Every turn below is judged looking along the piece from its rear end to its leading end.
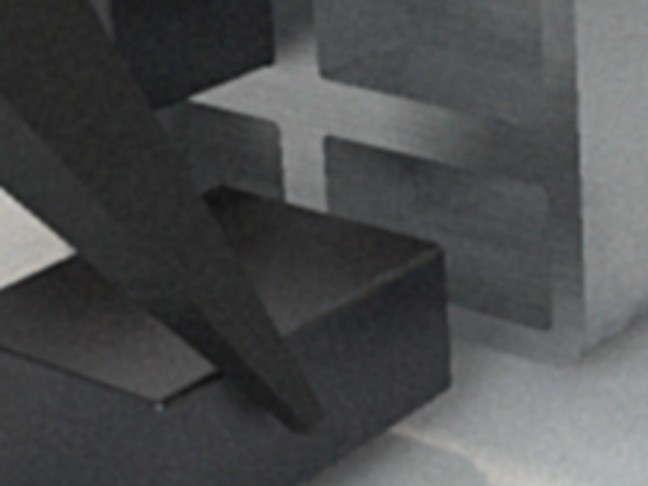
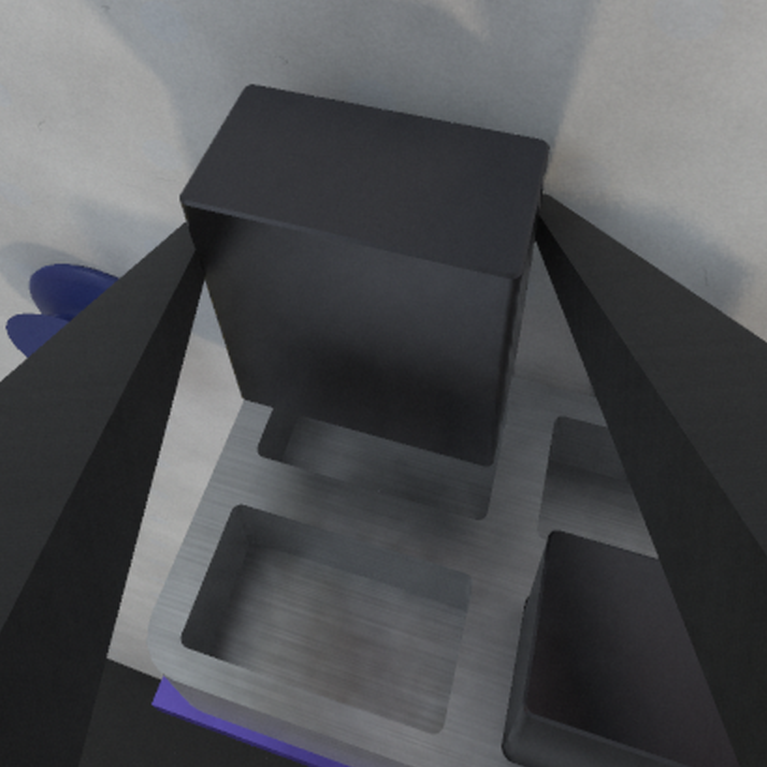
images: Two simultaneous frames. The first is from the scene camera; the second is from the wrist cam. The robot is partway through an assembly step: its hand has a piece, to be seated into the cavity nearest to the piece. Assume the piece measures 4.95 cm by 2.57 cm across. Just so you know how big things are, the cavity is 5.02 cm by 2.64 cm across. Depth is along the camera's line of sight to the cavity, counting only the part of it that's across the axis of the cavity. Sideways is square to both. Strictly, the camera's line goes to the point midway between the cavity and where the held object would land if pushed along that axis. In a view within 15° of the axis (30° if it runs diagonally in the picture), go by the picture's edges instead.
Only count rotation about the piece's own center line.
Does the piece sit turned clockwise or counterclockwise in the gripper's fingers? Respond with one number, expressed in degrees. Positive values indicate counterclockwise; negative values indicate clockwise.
-20
